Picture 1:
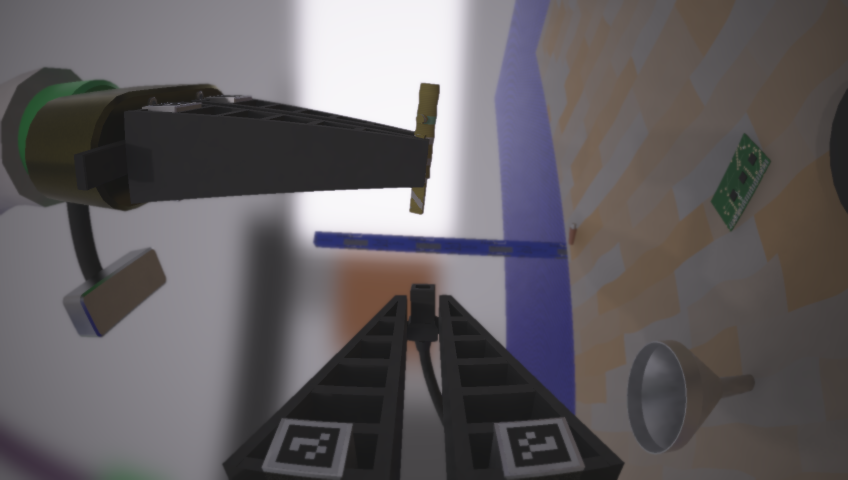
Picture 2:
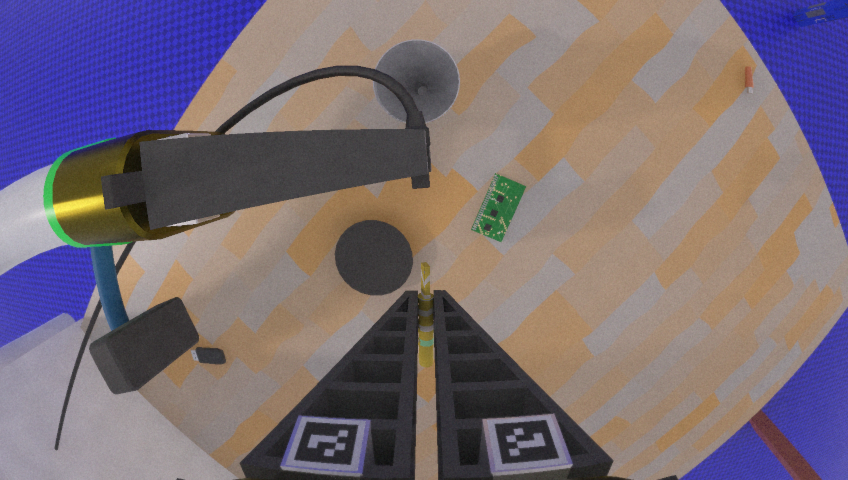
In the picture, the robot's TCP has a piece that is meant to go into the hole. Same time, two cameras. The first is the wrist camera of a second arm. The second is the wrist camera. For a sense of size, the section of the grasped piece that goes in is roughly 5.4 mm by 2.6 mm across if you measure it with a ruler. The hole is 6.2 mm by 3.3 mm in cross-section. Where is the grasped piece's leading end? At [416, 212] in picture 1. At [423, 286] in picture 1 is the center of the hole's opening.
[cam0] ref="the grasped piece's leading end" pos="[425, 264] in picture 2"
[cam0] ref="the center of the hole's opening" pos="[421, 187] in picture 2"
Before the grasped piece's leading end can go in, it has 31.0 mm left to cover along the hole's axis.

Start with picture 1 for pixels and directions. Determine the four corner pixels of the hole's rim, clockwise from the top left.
[415, 284], [430, 285], [430, 288], [415, 288]

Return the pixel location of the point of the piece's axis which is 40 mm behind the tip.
[427, 107]

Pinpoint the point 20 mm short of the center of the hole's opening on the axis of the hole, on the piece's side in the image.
[422, 239]

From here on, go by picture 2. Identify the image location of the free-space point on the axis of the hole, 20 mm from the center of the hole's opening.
[425, 236]

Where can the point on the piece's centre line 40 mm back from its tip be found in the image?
[426, 347]

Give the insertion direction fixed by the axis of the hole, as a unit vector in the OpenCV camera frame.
[-0.09, -0.98, -0.18]

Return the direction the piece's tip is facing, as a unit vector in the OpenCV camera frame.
[-0.02, -0.95, -0.30]

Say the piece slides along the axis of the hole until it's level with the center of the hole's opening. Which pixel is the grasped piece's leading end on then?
[418, 188]

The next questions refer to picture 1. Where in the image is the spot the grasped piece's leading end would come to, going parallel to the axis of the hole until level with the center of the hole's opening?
[417, 287]

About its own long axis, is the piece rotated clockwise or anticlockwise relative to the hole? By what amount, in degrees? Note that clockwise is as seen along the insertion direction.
Clockwise, 17°

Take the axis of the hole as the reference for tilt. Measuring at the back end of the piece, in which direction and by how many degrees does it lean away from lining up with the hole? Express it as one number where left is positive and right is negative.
-6°

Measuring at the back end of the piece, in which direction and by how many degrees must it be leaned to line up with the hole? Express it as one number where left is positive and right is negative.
+6°

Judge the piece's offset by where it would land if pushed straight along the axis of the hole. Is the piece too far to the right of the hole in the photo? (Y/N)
N

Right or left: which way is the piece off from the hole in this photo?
It's off to the left.

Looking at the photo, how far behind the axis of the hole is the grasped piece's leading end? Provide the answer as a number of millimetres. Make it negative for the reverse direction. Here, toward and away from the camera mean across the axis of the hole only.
-0.9

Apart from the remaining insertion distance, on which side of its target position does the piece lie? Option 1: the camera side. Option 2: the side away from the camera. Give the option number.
1

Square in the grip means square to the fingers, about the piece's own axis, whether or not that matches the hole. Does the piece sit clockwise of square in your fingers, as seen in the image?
Yes

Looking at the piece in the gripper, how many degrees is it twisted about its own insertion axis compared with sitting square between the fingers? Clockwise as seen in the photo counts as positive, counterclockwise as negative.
17°

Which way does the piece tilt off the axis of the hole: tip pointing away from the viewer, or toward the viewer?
Away

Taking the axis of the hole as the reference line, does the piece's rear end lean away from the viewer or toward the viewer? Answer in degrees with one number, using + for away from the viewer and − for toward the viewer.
-5

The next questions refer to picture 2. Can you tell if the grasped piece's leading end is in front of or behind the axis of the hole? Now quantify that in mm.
In front, 2.3 mm

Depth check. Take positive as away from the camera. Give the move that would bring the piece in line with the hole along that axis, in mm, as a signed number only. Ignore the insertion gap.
+2.3
